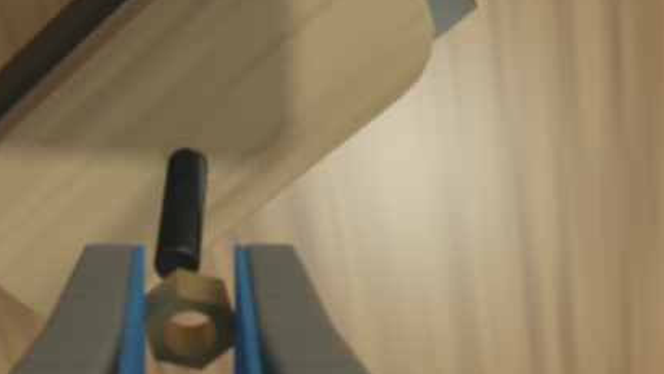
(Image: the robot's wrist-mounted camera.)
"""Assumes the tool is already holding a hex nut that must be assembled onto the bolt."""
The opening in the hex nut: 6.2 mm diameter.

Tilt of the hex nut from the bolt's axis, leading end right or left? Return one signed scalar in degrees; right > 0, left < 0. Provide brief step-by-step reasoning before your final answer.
Leading end at (189,304)
10 mm back along its center line: (189,364)
If it were straight, that would be at (184,366)
The difference has a component of 5.3 px right
At about 9.23 px/mm, that's 5.3 / 9.23 = 0.6 mm
Its back end leans asin(0.6 / 10) = 3° that way, so its leading end points left
Answer: -3
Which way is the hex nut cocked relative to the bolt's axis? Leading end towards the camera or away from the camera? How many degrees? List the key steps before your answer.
If it were straight, the hex nut would be seen about 41° from end-on
It's seen about 39° from end-on
Its back end leans 41 - 39 = 2° towards the camera, so its leading end points away from the camera
Answer: 2 deg away
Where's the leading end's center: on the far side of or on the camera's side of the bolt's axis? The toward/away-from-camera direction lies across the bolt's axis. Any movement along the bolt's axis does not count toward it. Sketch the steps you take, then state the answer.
Leading end at (189,304), bolt at (176,266)
Gap along the axis ≈ 7.8 mm
Pushed straight on, it lands at (193,262)
Its miss has a component of 6.0 px towards the camera
Scale that way ≈ 6.42 px/mm
Offset = 6.0 / 6.42 = 0.9 mm
Answer: camera's side
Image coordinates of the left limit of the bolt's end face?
(153,264)
